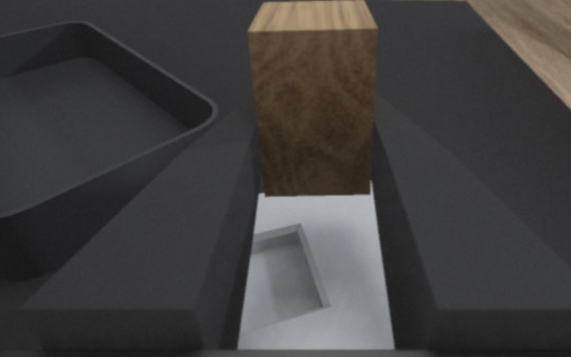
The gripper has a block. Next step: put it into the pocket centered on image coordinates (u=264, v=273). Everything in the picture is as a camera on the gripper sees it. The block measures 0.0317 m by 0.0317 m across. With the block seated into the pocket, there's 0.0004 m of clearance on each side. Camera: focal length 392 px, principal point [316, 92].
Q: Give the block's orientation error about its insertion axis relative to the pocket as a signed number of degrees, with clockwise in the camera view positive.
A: 17°
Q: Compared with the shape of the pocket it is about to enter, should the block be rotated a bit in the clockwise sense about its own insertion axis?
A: No
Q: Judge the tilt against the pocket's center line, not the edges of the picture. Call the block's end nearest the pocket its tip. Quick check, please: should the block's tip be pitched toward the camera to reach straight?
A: No
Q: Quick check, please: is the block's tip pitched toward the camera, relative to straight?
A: Yes
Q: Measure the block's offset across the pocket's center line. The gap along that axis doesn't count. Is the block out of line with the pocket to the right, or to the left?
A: right
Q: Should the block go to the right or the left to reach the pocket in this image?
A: The left
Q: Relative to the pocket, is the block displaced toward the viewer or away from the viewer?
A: Away from the viewer
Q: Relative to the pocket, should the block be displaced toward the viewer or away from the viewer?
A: Toward the viewer
